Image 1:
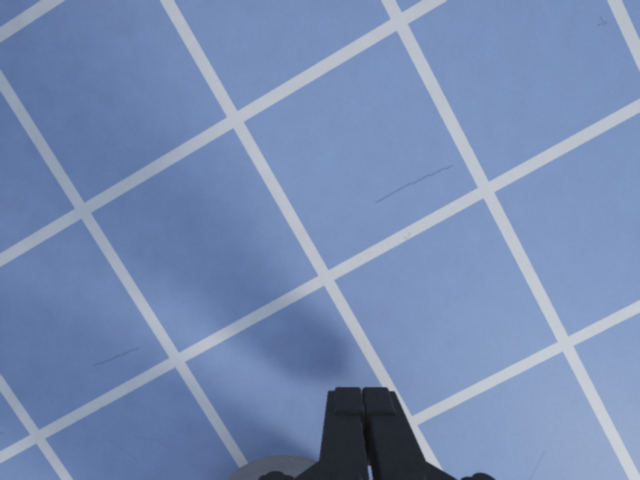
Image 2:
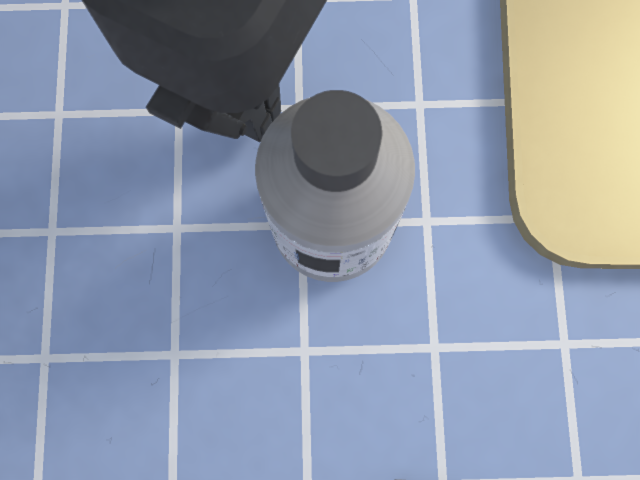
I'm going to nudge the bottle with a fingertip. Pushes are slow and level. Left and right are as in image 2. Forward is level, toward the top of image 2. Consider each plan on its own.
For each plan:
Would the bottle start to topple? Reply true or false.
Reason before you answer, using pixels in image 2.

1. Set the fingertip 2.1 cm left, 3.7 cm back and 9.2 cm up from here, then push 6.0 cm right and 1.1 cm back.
Center of mass: (333, 193)
Path: (163, 115) to (348, 146)
The push is 10.5 cm up, and the edge of the base is 2.8 cm past the center of mass.
Tipping takes table friction over about 0.3, and most tables have more.
Answer: true

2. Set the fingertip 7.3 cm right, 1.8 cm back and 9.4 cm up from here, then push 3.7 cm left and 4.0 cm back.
Center of mass: (333, 193)
Path: (452, 57) to (341, 173)
The push is 10.8 cm up, and the edge of the base is 2.8 cm past the center of mass.
Tipping takes table friction over about 0.3, and most tables have more.
Answer: true

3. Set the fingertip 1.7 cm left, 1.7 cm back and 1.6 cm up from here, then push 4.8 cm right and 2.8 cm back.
Center of mass: (333, 193)
Path: (216, 140) to (325, 201)
The push is 2.9 cm up, and the edge of the base is 2.8 cm past the center of mass.
Tipping takes table friction over about 1.0, and most tables have less.
Answer: false
